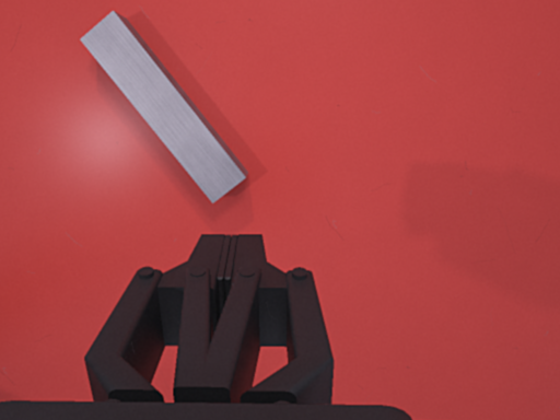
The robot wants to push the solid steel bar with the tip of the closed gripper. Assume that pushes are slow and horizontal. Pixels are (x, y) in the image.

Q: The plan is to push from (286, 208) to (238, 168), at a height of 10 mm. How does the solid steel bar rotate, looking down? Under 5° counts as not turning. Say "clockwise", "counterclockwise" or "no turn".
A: no turn
